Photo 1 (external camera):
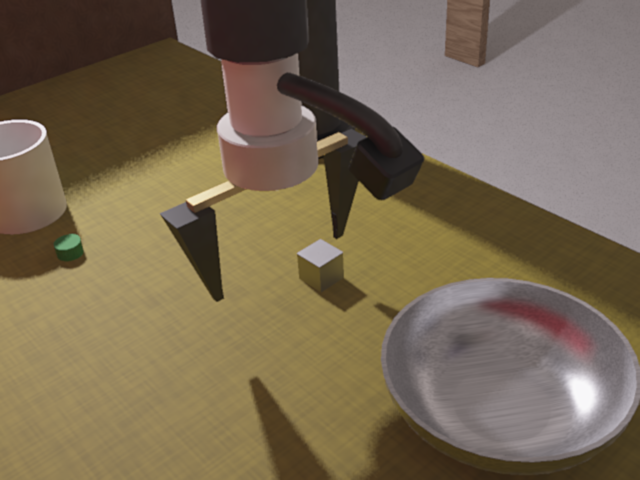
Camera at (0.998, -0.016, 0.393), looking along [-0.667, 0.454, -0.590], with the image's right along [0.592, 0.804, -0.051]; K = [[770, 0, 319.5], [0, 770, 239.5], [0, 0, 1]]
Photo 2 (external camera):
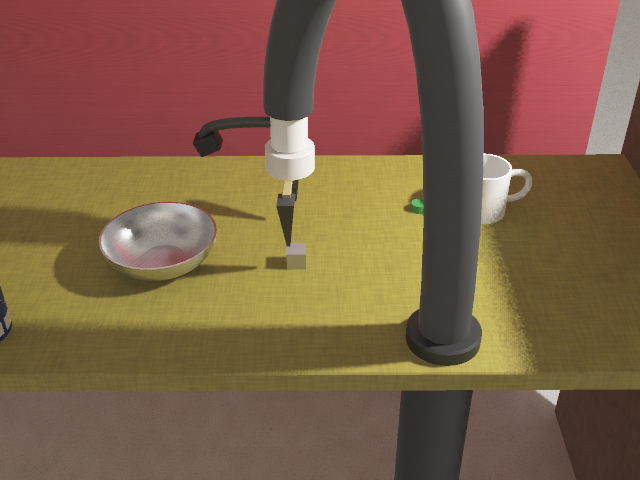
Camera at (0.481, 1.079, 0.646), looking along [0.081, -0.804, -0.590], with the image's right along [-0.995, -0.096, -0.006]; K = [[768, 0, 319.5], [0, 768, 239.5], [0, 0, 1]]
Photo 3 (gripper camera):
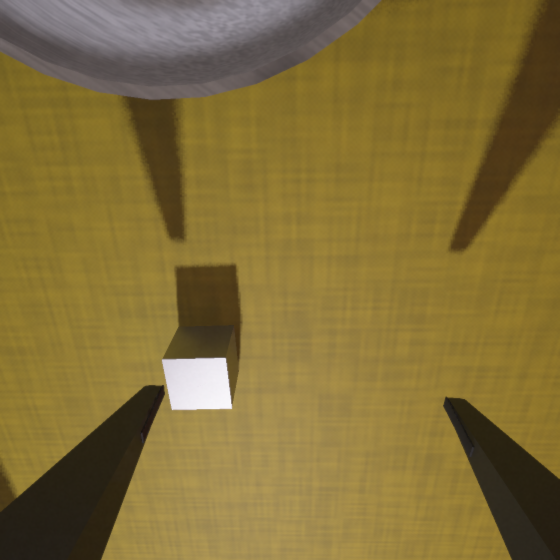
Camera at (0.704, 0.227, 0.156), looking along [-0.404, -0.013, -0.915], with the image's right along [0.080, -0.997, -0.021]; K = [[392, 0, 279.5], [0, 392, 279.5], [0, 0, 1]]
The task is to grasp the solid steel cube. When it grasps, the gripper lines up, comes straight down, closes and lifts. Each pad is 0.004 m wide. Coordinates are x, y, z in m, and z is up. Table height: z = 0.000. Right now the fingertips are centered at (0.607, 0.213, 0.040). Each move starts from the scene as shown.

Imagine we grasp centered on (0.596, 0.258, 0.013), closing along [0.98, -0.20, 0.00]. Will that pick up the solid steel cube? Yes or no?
Yes

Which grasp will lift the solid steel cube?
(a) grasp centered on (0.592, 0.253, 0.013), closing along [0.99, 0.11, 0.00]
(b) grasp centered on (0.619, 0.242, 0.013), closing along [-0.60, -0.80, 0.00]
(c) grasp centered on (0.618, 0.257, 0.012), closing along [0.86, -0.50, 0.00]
(a)

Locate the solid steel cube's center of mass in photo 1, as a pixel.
(320, 265)

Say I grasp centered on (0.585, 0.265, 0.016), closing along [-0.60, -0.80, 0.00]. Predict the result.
It slips out as the fingers close.

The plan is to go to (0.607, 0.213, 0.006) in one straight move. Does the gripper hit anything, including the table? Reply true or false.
true

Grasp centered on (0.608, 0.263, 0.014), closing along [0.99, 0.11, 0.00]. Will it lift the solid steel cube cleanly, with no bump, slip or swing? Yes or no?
Yes
